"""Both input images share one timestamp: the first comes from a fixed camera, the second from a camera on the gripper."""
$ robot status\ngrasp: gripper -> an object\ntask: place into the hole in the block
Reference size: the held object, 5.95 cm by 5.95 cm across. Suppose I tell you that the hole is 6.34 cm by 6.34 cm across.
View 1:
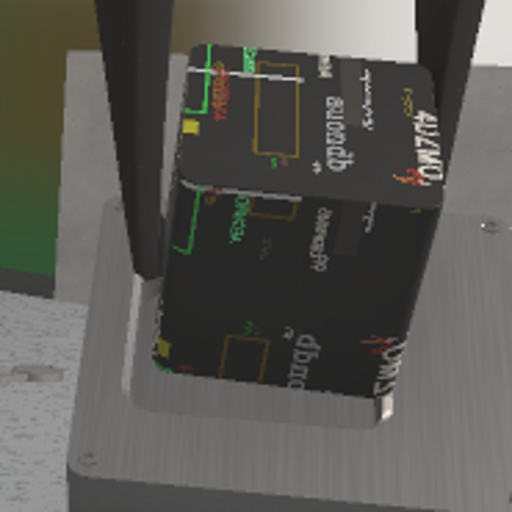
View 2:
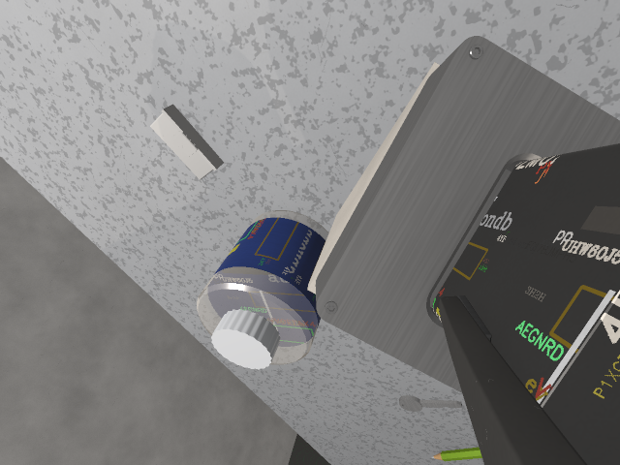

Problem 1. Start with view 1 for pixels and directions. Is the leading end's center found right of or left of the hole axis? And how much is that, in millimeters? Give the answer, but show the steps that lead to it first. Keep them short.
Leading end at [271, 308], hole at [257, 327]
Gap along the axis ≈ 6.8 mm
Pushed straight in, it lands at [270, 326]
Its miss has a component of 12.5 px right
Scale that way ≈ 3.88 px/mm
Offset = 12.5 / 3.88 = 3.2 mm
Final answer: 3.2 mm right
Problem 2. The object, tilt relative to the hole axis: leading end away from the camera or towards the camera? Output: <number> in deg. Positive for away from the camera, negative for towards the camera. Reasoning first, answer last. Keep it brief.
Leading end at [271, 308]
50 mm back along its center line: [302, 157]
If it were straight, that would be at [285, 162]
The difference has a component of 6.4 px away from the camera
At about 2.57 px/mm, that's 6.4 / 2.57 = 2.5 mm
Its tail end leans asin(2.5 / 50) = 3° that way, so its leading end points towards the camera
Final answer: -3
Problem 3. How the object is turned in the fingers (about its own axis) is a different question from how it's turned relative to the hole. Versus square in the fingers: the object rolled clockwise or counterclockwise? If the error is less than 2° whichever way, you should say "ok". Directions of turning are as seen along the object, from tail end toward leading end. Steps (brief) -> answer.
Across its leading end, its midline runs from [157, 294] to [388, 322]
Square in the fingers, that would run from [171, 335] to [369, 281]
So it's rolled about 32° clockwise
Final answer: clockwise
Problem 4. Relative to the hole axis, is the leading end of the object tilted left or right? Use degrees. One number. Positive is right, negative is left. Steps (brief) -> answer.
Leading end at [271, 308]
50 mm back along its center line: [302, 157]
If it were straight, that would be at [285, 162]
The difference has a component of 16.3 px right
At about 4.23 px/mm, that's 16.3 / 4.23 = 3.9 mm
Its tail end leans asin(3.9 / 50) = 4° that way, so its leading end points left
Final answer: -4
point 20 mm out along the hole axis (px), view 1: [262, 273]
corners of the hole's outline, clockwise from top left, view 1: [146, 241], [379, 255], [384, 426], [127, 404]
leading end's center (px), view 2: [552, 278]
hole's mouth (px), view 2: [547, 276]
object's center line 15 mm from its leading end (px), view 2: [584, 291]
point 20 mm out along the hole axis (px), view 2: [594, 292]
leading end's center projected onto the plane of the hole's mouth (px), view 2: [538, 273]
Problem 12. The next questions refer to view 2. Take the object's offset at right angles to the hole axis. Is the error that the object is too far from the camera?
No
